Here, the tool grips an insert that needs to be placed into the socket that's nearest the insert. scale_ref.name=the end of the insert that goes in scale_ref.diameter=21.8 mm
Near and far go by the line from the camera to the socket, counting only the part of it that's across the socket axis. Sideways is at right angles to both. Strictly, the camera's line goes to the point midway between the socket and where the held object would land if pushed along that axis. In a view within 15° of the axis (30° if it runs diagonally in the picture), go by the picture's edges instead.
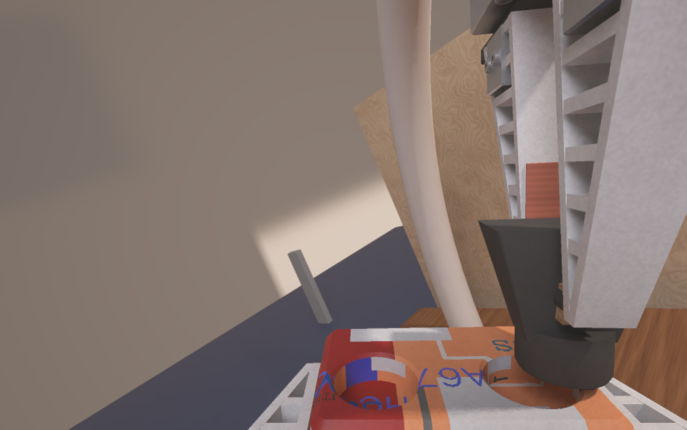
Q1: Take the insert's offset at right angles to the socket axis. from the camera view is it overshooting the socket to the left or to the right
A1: to the right
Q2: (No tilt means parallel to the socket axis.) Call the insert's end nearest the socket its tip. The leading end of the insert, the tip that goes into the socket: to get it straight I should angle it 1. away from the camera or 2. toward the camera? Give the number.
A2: 1
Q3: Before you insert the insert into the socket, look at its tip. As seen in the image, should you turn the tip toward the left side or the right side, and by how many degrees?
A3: The left side, 1.9 degrees
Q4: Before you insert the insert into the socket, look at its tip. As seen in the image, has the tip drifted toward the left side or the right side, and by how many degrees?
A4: The right side, 1.9 degrees
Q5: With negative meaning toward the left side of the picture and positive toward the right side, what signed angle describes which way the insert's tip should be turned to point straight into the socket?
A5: -1.9°
